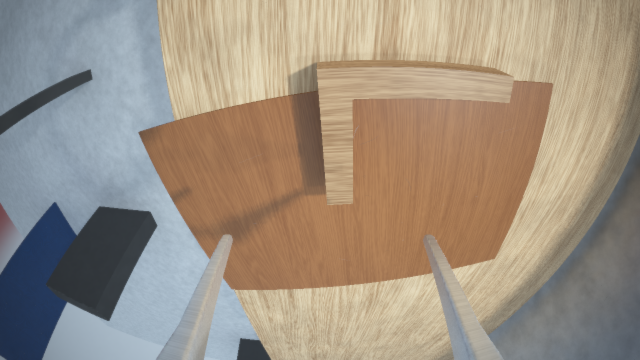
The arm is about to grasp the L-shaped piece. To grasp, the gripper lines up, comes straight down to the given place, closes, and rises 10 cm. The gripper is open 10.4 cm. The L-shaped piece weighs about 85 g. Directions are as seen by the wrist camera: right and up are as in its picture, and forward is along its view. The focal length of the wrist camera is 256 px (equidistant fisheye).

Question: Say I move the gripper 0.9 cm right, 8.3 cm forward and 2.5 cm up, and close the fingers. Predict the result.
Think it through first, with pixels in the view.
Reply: Open fingertips: (274, 187) and (396, 188)
Their height above the table: 1.9 cm
Way in: clear.
The fingers overlap it by 1.0 cm from their tips.
Width at the pads: 2.1 cm
Once gripped, the pads press on it head-on.
Weight: about 85 g
Center of mass: (389, 105), 7.9 cm horizontally from the middle of where it's gripped
The pads can hold that.
Answer: It's held firmly, and lifts cleanly.
